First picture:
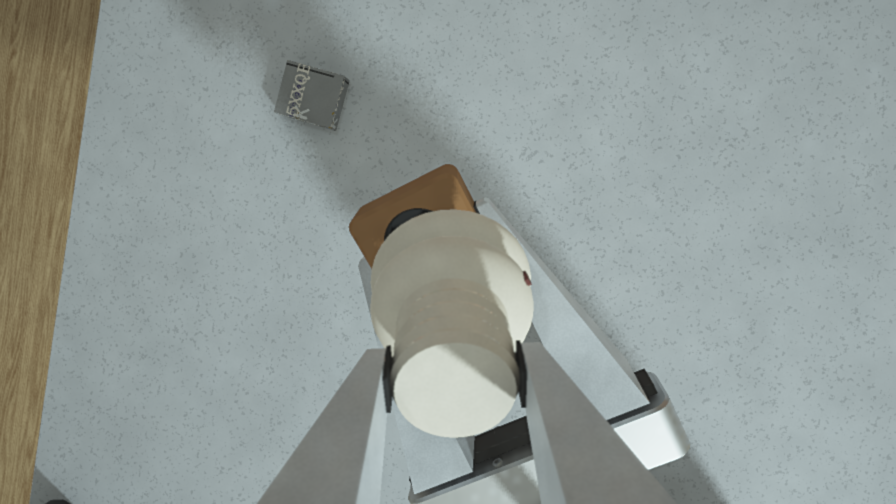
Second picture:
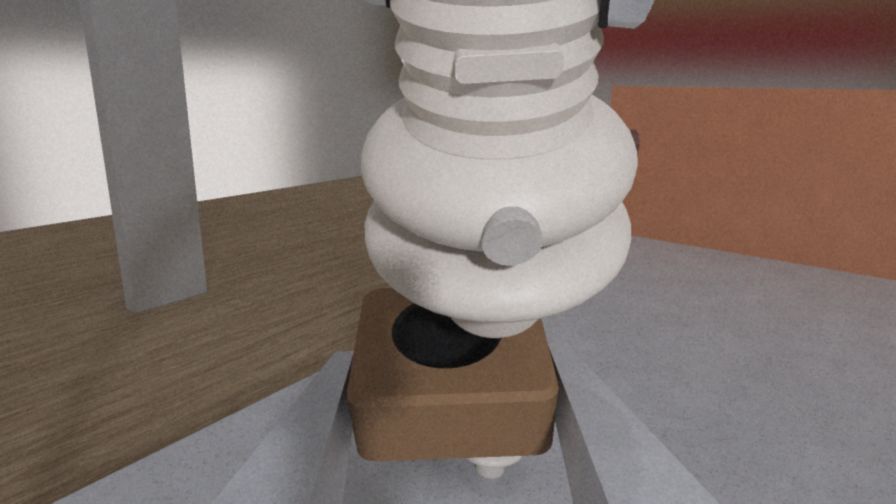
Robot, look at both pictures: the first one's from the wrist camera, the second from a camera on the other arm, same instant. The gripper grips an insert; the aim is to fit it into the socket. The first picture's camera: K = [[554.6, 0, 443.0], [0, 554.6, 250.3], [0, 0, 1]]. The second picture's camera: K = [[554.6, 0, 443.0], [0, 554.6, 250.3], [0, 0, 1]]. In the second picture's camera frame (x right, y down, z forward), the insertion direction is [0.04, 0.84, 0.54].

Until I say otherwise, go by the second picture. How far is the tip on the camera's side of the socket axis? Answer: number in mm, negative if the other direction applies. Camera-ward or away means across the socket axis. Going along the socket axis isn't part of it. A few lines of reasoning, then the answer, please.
The second picture: tip at [494, 301], socket at [446, 328]
The first picture: tip at [449, 251], socket at [419, 242]
Let g be the gap along the axis, d the offset away from the second picture's camera, and s the offset to the right in the second picture
s ≈ 12.4 mm
In the second picture it looks 6.3 mm out along the axis: 0.76 g + 0.65 d - 0.04 s = 6.3
In the first picture it looks 0.6 mm out along the axis: 0.33 g - 0.73 d - 0.59 s = 0.6
Solving: g = 13.1 mm, d = -4.9 mm
=> +4.9
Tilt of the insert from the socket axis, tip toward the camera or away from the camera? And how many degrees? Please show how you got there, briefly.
Tip at [494, 301]
50 mm back along its center line: [496, 120]
If it were straight, that would be at [497, 106]
The difference has a component of 11.9 px toward the camera
At about 1.71 px/mm, that's 11.9 / 1.71 = 7.0 mm
Its rear end leans asin(7.0 / 50) = 8° that way, so its tip points away from the camera
=> Away, 8°
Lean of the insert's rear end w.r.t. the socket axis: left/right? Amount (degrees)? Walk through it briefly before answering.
Tip at [494, 301]
50 mm back along its center line: [496, 120]
If it were straight, that would be at [497, 106]
The difference has a component of 2.8 px left
At about 5.07 px/mm, that's 2.8 / 5.07 = 0.6 mm
Its rear end leans asin(0.6 / 50) = 1° that way, so its tip points right
=> Left, 1°
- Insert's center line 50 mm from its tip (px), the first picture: [452, 322]
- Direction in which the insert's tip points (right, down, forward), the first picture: [-0.01, -0.46, 0.89]
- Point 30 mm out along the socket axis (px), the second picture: [442, 234]
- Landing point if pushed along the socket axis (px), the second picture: [493, 340]
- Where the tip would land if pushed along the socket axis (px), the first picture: [450, 240]
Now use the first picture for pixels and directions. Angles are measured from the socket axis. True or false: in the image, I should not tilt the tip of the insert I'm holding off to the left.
True
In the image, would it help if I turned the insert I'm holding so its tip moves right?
Yes
